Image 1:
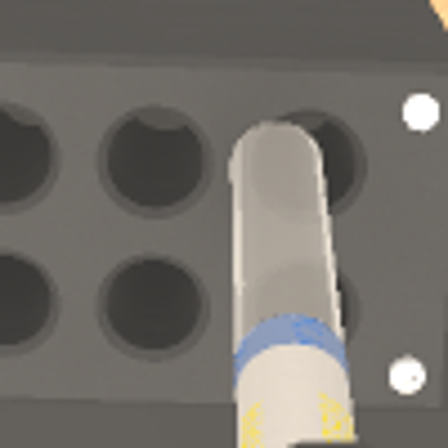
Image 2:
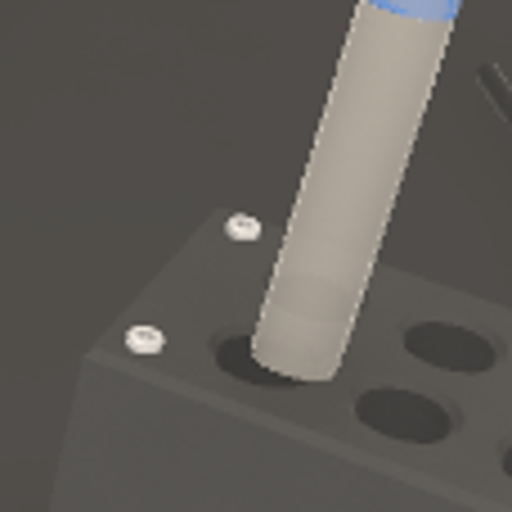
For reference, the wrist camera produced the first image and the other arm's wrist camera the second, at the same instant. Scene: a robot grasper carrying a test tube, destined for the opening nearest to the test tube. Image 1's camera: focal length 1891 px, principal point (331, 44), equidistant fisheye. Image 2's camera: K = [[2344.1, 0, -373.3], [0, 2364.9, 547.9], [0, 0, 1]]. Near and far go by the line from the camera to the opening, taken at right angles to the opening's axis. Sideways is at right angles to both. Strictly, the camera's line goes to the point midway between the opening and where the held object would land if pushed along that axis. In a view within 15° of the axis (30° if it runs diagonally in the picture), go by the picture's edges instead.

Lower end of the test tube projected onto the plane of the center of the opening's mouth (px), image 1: (275, 156)
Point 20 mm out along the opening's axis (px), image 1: (316, 215)
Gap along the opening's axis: 1.1 mm

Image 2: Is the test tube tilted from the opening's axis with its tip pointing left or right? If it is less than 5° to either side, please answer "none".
none
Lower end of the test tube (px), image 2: (292, 363)
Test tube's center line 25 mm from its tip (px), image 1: (283, 264)

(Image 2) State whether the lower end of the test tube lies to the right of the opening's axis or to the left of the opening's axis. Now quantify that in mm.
Right, 3.5 mm
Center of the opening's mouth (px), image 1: (308, 167)
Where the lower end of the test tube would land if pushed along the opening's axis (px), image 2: (290, 370)
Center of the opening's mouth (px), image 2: (263, 355)
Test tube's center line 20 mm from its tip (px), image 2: (342, 207)

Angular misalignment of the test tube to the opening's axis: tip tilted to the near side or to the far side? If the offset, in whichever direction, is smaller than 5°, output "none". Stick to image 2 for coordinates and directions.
Near side

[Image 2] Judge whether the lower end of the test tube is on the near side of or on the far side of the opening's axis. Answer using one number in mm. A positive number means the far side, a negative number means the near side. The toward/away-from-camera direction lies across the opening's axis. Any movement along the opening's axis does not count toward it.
-1.9

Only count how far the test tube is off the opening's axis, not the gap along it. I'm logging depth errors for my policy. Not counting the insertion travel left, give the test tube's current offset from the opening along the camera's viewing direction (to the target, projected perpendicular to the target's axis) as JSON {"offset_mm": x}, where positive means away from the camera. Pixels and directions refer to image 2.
{"offset_mm": -1.9}
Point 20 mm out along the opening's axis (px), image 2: (303, 212)
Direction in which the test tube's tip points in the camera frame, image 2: [-0.16, 0.86, 0.48]
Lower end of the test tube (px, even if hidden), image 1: (276, 159)

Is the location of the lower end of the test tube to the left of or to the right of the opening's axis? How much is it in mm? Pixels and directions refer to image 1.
Left, 3.8 mm

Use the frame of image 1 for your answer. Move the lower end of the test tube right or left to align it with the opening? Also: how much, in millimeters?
Right, 3.8 mm
